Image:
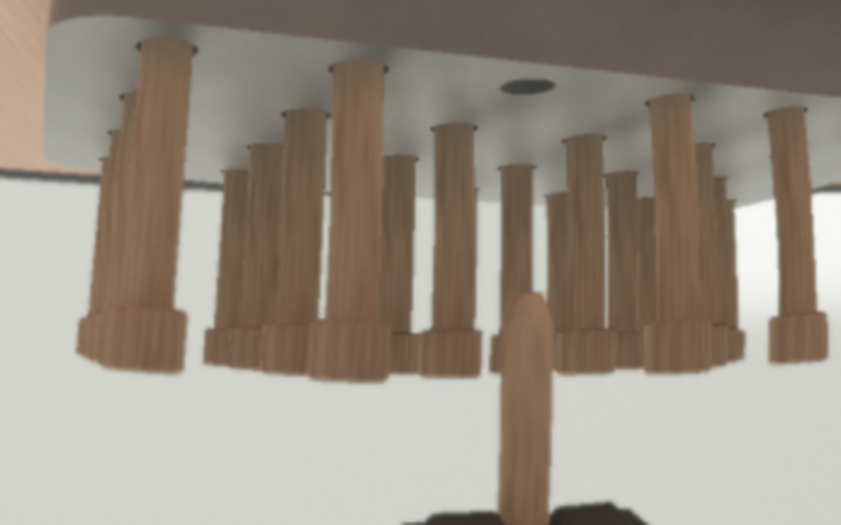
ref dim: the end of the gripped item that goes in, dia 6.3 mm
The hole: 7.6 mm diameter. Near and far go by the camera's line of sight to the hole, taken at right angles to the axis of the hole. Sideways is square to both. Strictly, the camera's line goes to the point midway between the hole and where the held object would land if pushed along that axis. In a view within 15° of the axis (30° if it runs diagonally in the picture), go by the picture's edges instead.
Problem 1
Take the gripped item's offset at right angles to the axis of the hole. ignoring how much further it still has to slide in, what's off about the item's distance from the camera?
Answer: it's too close
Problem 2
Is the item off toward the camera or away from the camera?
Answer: toward the camera
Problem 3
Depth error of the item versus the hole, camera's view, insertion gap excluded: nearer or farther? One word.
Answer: nearer
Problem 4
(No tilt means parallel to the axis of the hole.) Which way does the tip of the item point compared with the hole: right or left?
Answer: Left
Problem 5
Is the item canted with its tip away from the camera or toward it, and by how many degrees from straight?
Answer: Tip toward the camera, 7°
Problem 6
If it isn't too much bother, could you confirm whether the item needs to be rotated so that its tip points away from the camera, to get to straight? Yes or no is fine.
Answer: Yes
